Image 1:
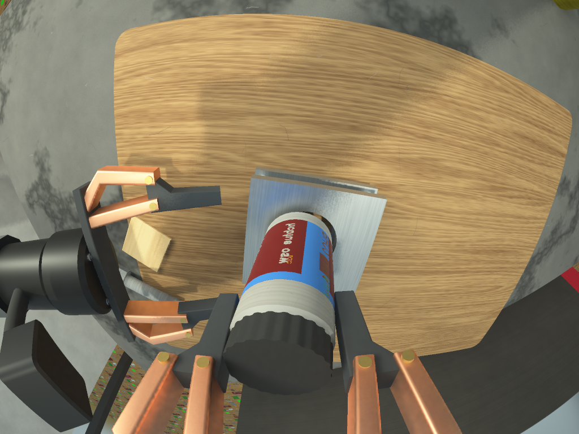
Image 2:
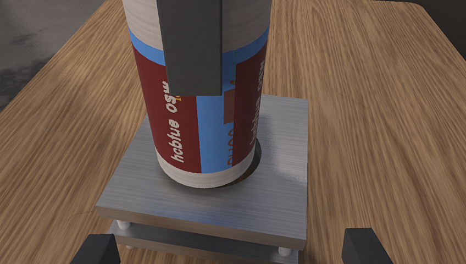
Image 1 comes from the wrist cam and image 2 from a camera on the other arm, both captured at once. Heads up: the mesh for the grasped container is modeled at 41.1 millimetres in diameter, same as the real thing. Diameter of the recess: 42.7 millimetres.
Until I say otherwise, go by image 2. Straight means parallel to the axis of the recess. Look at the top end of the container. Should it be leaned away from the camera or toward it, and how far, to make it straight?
Away from the camera, 6 degrees

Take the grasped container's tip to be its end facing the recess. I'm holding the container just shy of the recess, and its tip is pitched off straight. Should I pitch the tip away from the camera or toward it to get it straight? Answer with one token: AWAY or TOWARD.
TOWARD

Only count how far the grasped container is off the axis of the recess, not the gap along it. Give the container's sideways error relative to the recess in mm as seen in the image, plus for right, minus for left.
-3.1 mm

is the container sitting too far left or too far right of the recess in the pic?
too far left

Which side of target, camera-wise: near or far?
Near.
